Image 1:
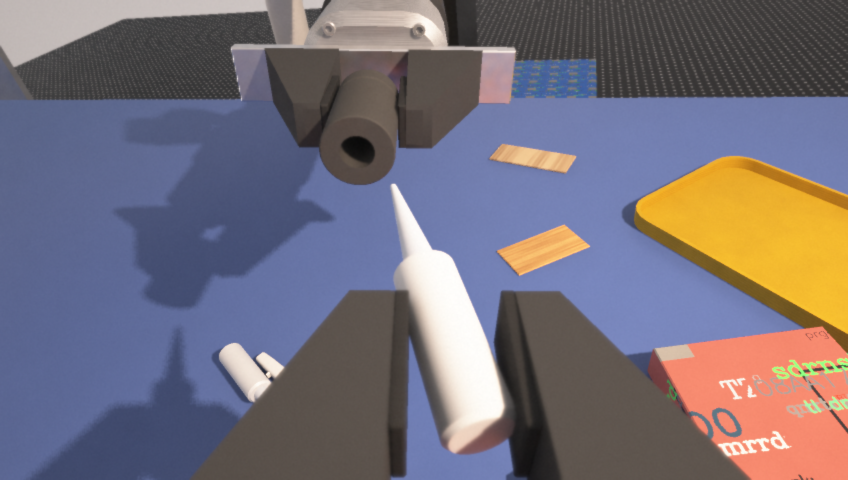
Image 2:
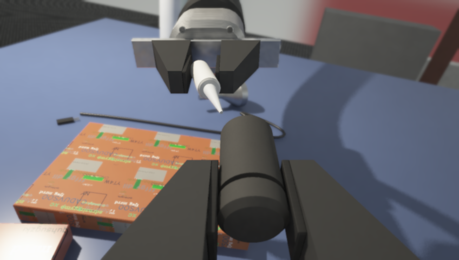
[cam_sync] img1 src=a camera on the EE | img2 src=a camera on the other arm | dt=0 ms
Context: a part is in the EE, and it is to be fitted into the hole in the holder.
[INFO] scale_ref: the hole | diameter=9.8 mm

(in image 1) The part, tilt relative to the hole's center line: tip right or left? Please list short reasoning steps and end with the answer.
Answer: Tip at [393, 186]
50 mm back along its center line: [451, 348]
If it were straight, that would be at [380, 333]
The difference has a component of 74.7 px right
At about 5.72 px/mm, that's 74.7 / 5.72 = 13.1 mm
Its back end leans asin(13.1 / 50) = 15° that way, so its tip points left
So: Left

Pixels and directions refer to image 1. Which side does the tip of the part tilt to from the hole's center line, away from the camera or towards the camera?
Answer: Towards
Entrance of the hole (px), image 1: [357, 152]
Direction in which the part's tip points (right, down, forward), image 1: [-0.25, -0.66, 0.71]
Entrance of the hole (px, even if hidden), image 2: [246, 136]
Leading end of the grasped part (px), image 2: [221, 112]
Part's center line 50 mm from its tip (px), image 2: [203, 77]
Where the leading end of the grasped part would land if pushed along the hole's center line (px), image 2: [220, 136]
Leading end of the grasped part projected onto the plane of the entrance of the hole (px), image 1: [395, 153]
